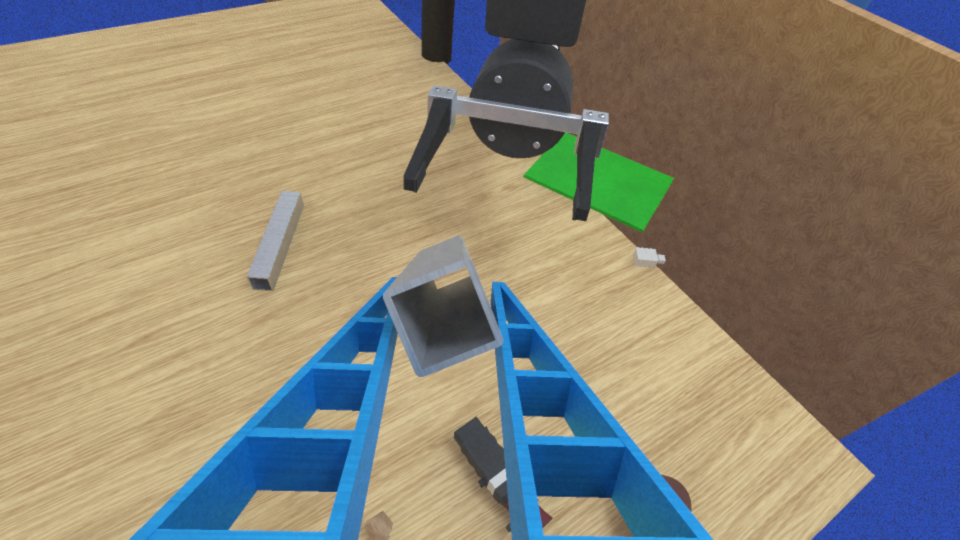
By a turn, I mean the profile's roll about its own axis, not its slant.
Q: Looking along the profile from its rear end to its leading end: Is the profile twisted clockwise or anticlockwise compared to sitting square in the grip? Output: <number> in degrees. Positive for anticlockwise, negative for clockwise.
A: 25
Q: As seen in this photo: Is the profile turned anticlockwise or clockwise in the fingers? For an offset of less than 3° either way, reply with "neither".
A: Anticlockwise
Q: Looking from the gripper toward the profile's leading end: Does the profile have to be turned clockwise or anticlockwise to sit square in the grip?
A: Clockwise
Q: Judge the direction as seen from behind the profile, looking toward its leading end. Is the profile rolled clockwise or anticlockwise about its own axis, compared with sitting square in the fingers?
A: Anticlockwise
